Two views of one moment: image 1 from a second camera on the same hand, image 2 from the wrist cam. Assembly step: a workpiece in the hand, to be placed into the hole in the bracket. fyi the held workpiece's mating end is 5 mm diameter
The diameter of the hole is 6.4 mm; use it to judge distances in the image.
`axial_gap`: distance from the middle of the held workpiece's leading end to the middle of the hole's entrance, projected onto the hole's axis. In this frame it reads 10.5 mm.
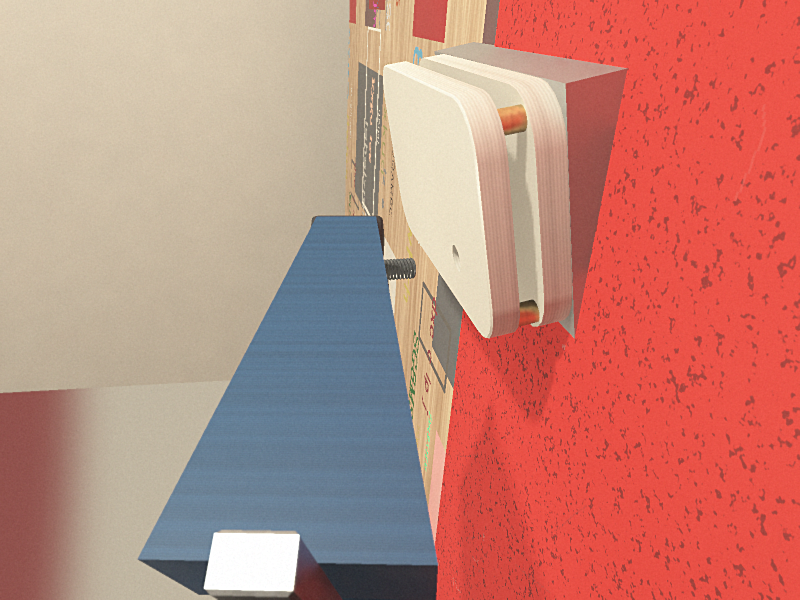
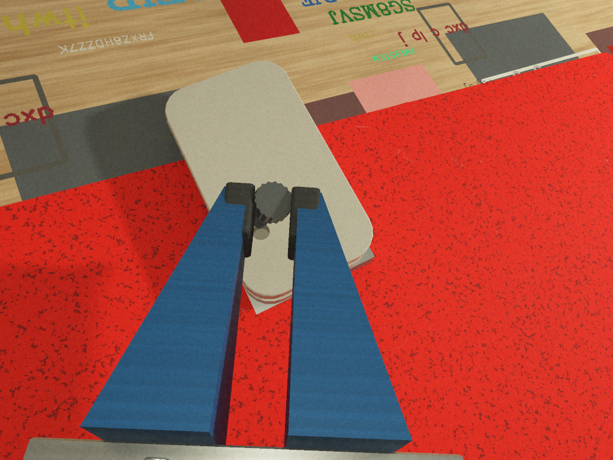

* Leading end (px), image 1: [412, 268]
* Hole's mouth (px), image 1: [456, 258]
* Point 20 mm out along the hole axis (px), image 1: [372, 277]
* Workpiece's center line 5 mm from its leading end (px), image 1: [392, 269]
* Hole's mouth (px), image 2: [260, 231]
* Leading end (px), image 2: [259, 221]
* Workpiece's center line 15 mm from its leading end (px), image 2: [269, 206]
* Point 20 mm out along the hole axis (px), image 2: [258, 212]
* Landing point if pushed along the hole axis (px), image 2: [260, 231]
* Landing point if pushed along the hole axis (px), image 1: [456, 258]

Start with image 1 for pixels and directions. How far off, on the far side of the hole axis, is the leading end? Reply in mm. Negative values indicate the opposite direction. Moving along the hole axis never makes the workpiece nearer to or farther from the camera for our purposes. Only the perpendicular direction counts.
0

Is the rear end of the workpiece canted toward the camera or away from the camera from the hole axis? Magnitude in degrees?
Toward, 11°

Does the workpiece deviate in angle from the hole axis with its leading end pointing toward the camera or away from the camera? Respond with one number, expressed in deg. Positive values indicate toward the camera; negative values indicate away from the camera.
-11
